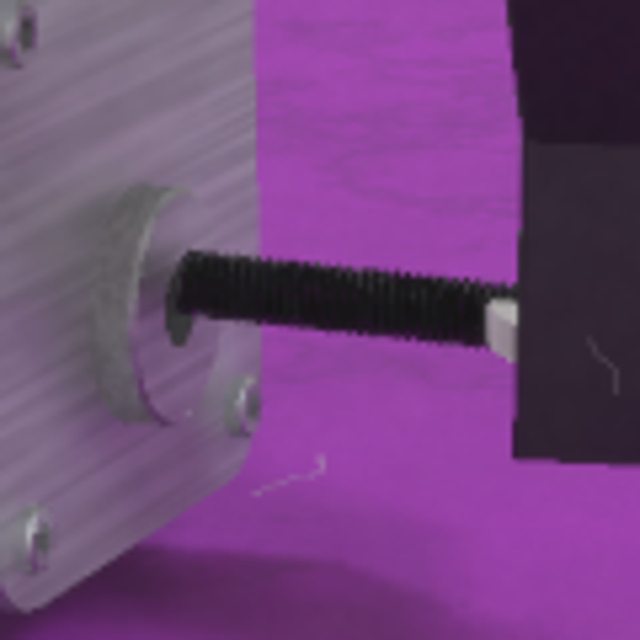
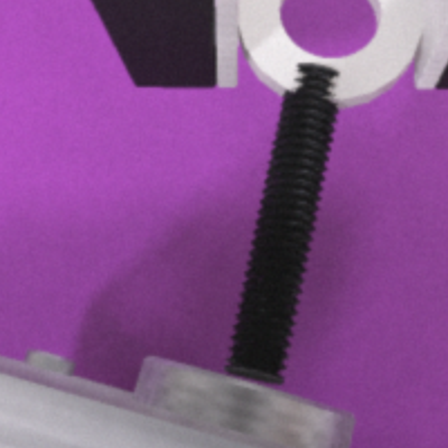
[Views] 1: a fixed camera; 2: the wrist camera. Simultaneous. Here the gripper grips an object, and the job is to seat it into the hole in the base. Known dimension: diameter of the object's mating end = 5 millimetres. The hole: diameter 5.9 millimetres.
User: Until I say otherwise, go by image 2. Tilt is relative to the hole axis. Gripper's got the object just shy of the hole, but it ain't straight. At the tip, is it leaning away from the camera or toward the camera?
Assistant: Toward

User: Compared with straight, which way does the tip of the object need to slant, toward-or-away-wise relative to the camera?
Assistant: Away from the camera

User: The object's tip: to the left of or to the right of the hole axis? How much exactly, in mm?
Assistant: 0.1 mm right

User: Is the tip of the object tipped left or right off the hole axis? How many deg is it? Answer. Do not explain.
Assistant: 3° right

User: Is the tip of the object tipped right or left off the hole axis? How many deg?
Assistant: 3° right

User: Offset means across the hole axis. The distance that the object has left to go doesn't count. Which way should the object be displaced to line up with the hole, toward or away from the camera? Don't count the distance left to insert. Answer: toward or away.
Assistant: away
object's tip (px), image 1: (185, 282)
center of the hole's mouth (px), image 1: (180, 306)
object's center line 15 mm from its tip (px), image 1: (387, 304)
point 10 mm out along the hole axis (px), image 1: (311, 315)
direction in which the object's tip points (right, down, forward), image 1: [-0.92, -0.12, 0.37]
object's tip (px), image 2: (253, 377)
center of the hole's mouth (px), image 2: (250, 384)
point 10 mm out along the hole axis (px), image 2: (281, 259)
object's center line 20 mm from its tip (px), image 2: (304, 133)
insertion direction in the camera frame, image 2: [-0.26, 0.92, -0.29]
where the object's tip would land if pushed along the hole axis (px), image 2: (251, 384)
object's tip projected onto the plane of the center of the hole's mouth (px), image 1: (178, 282)

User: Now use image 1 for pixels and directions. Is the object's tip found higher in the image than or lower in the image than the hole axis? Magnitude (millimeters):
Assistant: 1.8 mm higher

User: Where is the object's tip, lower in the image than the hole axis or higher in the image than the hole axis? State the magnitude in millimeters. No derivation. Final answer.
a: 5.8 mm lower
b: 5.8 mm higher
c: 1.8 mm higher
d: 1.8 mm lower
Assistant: c
